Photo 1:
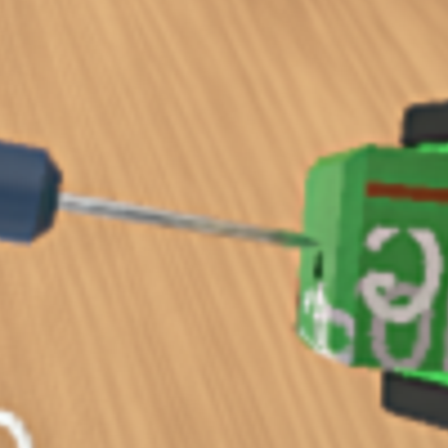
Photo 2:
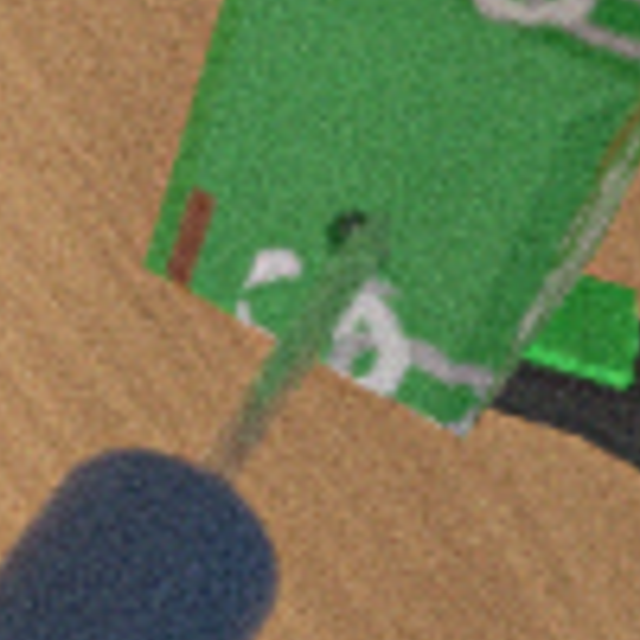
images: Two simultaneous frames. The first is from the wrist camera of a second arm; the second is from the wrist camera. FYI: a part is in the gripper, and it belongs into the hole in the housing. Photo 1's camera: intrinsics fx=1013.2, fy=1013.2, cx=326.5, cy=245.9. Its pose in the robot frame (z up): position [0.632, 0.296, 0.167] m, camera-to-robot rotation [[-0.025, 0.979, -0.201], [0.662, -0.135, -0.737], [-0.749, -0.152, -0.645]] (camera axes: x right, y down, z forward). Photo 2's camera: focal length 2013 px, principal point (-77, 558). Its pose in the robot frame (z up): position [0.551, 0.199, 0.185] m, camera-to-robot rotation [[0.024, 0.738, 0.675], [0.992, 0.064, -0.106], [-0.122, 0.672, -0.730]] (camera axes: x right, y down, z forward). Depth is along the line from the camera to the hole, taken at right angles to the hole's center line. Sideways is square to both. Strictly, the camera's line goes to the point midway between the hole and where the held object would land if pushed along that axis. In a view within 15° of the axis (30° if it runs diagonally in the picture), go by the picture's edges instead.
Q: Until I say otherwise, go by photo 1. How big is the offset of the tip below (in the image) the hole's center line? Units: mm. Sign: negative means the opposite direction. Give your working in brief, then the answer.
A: Tip at (320, 244), hole at (318, 267)
Gap along the axis ≈ 0.2 mm
Pushed straight in, it lands at (322, 245)
Its miss has a component of 23.0 px toward the top of the picture
Scale that way ≈ 8.76 px/mm
Offset = 23.0 / 8.76 = 2.6 mm
So: -2.6

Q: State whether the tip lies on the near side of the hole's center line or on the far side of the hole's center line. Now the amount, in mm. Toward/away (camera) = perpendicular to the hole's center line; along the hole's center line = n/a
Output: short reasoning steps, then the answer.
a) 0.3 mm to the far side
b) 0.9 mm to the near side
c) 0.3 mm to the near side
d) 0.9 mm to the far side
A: Photo 1: tip at (320, 244), hole at (318, 267)
Photo 2: tip at (388, 212), hole at (358, 242)
Let g be the gap along the axis, d the offset away from photo 1's camera, and s the offset downward in photo 1
s ≈ -2.6 mm
In photo 1 it looks -0.1 mm out along the axis: 0.97 g + 0.25 d = -0.1
In photo 2 it looks 0.2 mm across the axis (right is positive): -0.96 d + 0.27 s = 0.2
Solving: g = 0.1 mm, d = -0.9 mm
So: b

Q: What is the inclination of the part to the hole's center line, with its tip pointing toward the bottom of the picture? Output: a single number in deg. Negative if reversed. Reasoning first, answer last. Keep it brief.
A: Tip at (320, 244)
30 mm back along its center line: (51, 199)
If it were straight, that would be at (48, 223)
The difference has a component of 23.5 px toward the top of the picture
At about 9.53 px/mm, that's 23.5 / 9.53 = 2.5 mm
Its back end leans asin(2.5 / 30) = 5° that way, so its tip points toward the bottom of the picture
So: 5

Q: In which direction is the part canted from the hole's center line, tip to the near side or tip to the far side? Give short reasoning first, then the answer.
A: If it were straight, the part would be seen about 76° from end-on
It's seen about 70° from end-on
Its back end leans 76 - 70 = 6° to the near side, so its tip points to the far side
So: far side
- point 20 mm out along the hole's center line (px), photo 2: (181, 446)
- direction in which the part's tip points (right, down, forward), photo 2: [0.45, -0.56, 0.69]
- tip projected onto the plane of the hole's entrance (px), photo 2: (389, 211)
